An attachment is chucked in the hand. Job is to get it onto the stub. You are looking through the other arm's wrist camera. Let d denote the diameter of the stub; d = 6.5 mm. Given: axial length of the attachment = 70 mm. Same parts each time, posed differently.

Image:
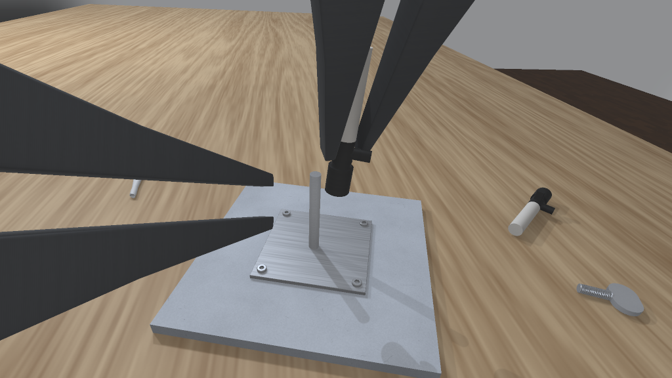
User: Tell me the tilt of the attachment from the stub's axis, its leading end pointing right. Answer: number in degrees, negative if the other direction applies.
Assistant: -5.2

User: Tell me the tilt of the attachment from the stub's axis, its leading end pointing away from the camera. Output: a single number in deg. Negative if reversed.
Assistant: -4.2

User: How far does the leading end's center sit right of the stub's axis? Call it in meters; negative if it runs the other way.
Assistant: 0.0119

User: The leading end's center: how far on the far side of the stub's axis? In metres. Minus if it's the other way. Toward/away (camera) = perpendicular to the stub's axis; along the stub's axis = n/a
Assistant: -0.0181

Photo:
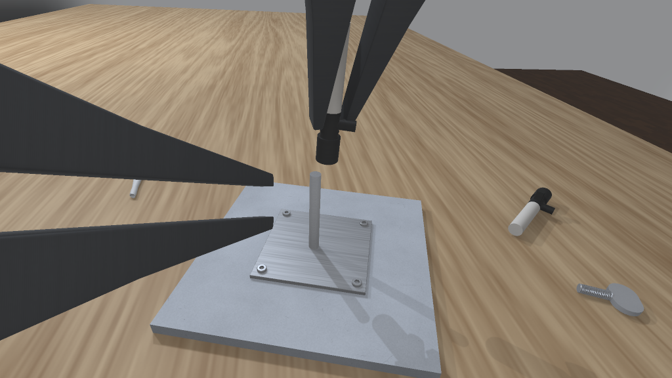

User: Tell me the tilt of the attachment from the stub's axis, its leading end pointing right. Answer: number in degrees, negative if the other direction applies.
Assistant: -2.4

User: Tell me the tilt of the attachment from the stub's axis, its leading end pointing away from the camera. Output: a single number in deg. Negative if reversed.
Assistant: 0.1

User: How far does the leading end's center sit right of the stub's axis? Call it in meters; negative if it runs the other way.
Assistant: 0.0061

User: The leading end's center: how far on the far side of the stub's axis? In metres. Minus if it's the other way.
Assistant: 0.0033

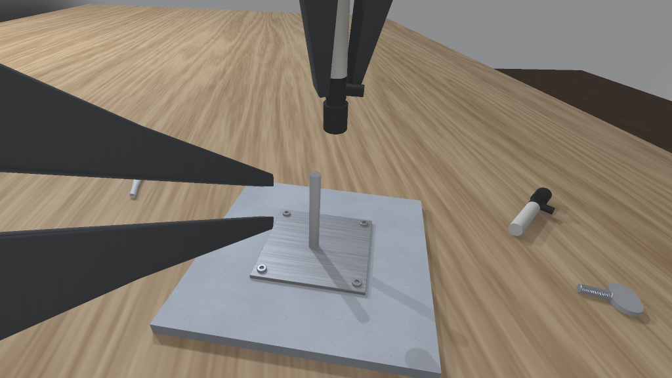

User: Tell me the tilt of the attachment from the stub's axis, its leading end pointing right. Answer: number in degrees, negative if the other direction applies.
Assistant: 1.9

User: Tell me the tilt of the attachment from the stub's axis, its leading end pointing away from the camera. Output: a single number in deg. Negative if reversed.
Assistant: 5.7

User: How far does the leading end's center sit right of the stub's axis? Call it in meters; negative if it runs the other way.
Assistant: 0.0097

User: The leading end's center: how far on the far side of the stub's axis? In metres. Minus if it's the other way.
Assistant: 0.0031

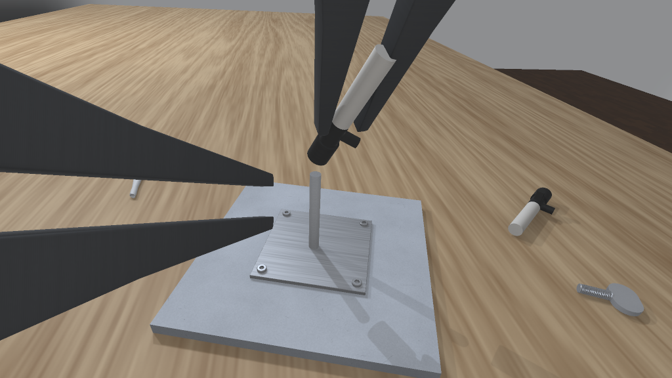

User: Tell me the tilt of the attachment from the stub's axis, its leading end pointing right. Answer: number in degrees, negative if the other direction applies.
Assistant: -22.1

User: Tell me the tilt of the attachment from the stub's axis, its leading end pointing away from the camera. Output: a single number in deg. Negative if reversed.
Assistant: 21.7

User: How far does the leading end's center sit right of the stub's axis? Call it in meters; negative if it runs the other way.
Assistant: 0.0010

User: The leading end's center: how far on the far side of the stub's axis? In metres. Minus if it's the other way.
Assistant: 0.0027

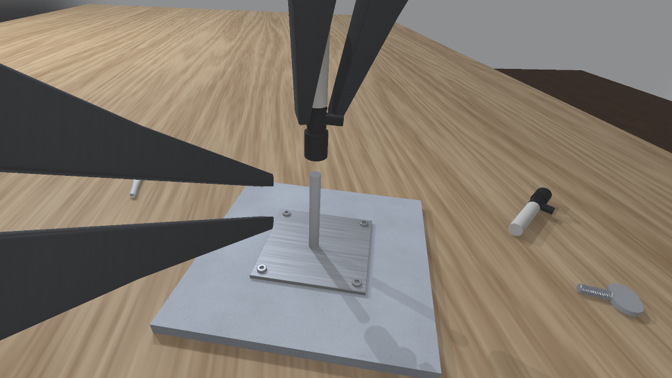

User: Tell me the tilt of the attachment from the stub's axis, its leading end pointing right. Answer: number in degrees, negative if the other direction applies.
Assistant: 0.0

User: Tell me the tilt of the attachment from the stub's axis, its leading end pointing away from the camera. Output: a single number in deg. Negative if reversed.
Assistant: 0.0

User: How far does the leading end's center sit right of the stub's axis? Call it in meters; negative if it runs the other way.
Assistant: 0.0000

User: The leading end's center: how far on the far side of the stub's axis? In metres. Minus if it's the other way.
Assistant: 0.0000

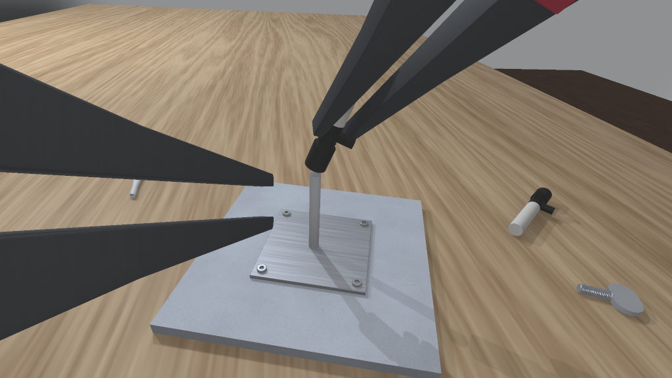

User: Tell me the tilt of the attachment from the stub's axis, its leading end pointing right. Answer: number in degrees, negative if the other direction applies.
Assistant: -20.1

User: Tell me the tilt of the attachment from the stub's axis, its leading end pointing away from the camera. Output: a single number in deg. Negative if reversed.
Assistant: 3.1

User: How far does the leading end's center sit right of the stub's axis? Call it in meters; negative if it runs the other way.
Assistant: -0.0003

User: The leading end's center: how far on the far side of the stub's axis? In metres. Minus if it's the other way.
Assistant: 0.0012

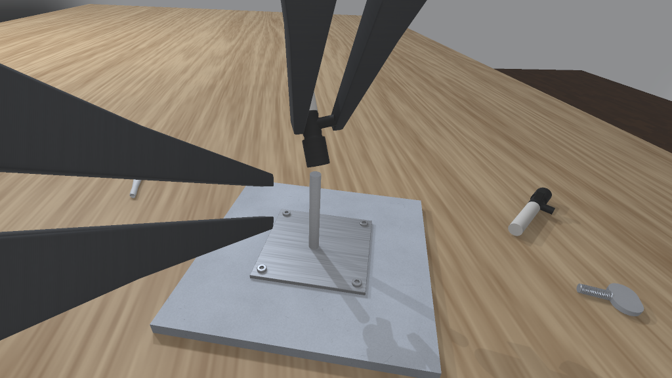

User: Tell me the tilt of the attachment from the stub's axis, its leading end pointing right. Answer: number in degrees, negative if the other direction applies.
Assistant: 12.2

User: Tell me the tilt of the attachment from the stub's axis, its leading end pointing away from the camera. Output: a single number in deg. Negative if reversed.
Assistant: -32.0

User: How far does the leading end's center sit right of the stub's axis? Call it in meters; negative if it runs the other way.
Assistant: 0.0016

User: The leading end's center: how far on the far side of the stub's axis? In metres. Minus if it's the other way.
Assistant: -0.0045

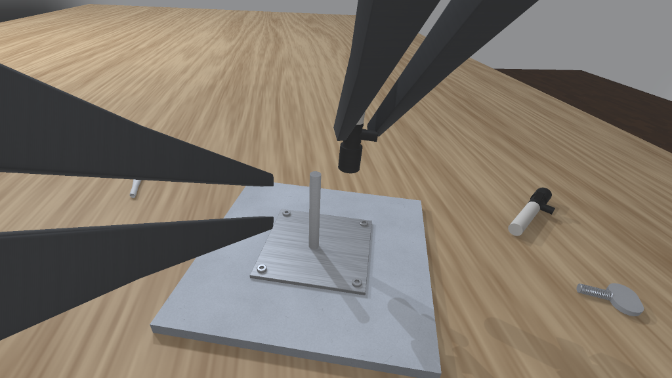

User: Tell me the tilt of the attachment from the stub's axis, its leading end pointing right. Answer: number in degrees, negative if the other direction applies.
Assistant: -1.8

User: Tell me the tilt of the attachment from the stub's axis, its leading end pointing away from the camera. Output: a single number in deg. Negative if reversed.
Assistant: -1.4

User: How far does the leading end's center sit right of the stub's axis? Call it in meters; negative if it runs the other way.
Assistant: 0.0188

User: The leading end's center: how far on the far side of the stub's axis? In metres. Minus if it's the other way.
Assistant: 0.0080
